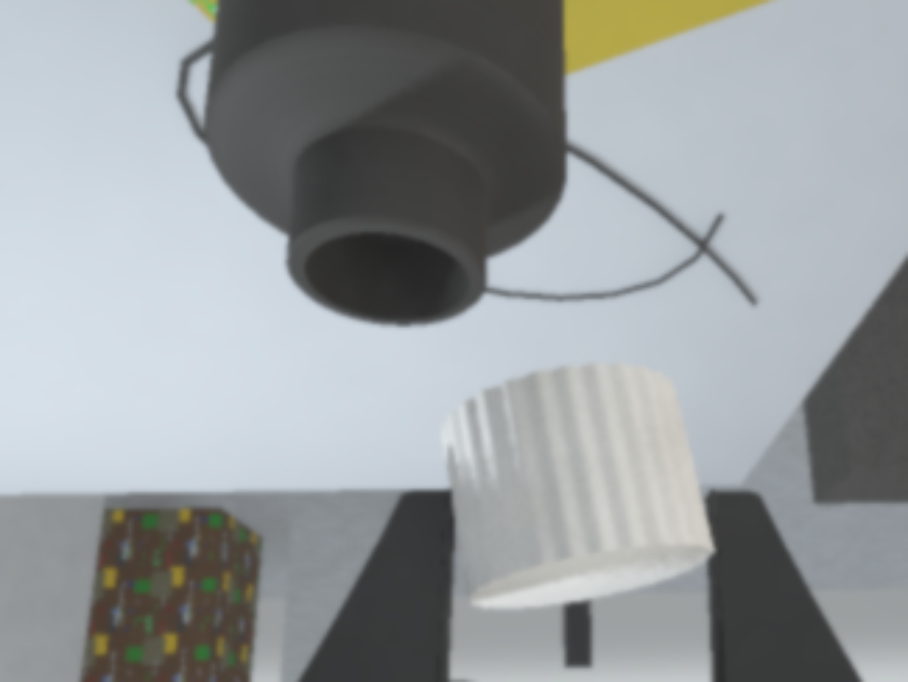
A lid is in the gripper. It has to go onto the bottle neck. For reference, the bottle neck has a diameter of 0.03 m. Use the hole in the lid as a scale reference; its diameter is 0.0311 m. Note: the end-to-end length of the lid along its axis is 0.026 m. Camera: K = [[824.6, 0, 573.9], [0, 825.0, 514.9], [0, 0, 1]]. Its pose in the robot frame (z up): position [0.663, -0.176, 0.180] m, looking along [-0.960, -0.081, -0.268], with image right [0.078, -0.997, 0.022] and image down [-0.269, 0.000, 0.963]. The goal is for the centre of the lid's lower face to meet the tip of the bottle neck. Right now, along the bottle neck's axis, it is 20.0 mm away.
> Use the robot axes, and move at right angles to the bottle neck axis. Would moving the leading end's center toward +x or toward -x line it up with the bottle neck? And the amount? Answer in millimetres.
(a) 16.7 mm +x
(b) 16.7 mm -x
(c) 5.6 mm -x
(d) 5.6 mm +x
d
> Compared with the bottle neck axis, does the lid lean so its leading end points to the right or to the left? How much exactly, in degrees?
10° left
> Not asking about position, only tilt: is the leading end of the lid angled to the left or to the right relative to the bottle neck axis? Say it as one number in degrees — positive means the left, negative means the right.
10
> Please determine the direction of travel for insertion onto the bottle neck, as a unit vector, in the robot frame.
[0.00, 0.00, -1.00]
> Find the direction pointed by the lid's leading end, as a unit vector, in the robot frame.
[0.00, 0.17, -0.99]
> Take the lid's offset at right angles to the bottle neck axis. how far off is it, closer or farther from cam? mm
farther, 4.4 mm
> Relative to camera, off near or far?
Far
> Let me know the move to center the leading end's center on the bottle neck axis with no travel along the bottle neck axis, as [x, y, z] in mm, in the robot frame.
[5.6, 26.1, 0.0]
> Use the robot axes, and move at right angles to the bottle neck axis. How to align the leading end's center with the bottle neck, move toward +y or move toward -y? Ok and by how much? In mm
26.1 mm +y
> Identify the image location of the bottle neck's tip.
(388,280)
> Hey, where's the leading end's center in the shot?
(559,417)
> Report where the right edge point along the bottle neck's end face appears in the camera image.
(483,284)
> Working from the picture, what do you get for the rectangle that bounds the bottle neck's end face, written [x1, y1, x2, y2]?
[289, 223, 482, 326]
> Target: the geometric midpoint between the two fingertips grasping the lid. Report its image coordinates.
(580,493)
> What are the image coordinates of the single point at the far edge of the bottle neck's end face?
(396,326)
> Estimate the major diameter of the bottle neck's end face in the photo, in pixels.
194
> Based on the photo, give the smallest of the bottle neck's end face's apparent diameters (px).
101
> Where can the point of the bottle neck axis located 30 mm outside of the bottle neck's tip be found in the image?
(380,466)
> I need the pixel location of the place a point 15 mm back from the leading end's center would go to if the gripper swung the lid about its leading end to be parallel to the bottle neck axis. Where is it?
(561,510)
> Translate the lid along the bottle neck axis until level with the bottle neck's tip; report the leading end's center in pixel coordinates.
(557,302)
